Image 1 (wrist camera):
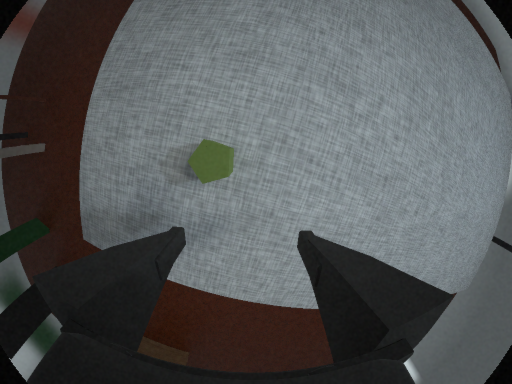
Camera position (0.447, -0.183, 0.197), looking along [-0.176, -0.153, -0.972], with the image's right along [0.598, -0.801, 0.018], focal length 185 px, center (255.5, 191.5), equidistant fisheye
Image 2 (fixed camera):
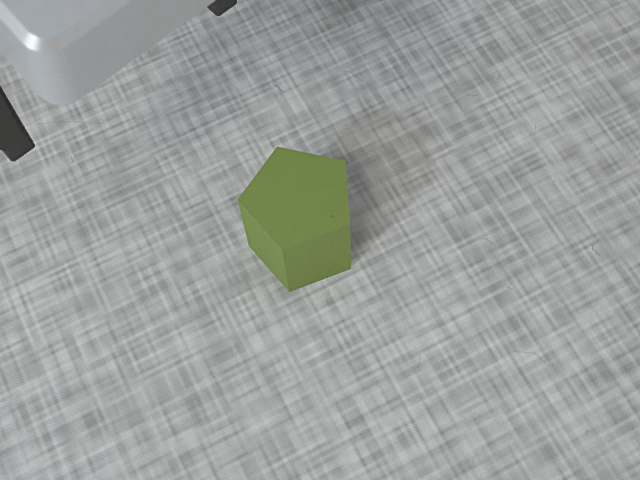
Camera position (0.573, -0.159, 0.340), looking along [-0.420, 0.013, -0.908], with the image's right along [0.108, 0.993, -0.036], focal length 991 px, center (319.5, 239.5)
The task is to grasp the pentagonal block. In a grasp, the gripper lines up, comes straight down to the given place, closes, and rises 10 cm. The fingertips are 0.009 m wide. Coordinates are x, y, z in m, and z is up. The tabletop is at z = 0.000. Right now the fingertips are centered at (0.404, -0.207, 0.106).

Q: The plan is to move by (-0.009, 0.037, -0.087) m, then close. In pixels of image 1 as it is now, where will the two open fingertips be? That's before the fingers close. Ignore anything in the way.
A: (181, 183) and (242, 184)

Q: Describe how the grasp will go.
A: It slips out as the fingers close.
